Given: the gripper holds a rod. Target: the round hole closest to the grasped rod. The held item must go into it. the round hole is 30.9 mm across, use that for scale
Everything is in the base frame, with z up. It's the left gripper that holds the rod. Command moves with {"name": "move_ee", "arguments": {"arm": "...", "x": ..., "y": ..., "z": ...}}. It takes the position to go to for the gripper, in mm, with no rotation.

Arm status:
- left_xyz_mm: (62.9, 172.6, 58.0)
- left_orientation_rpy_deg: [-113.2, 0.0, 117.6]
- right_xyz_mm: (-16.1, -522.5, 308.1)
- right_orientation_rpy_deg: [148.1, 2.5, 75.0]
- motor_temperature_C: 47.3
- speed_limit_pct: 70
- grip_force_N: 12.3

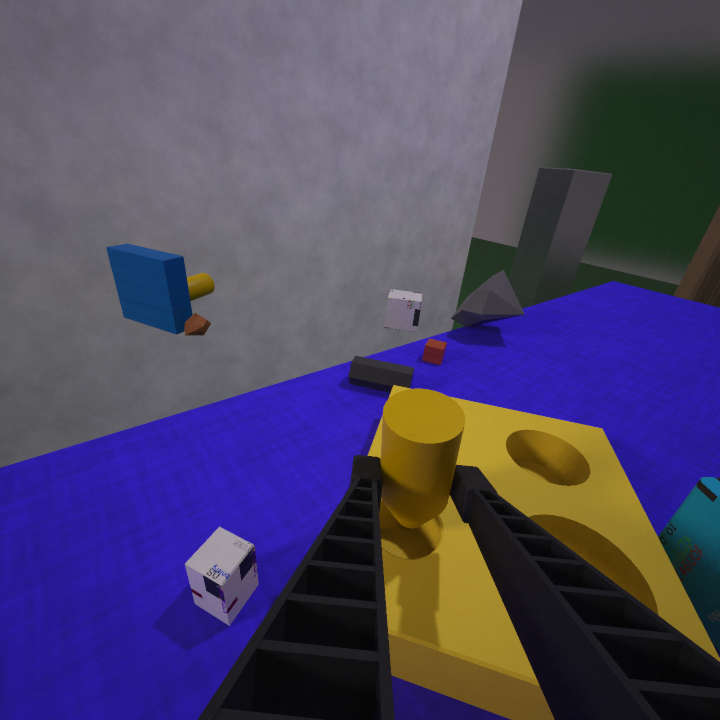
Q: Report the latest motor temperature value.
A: 47.3 C
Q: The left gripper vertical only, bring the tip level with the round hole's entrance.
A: {"name": "move_ee", "arguments": {"arm": "left", "x": 62.9, "y": 172.6, "z": 50.6}}
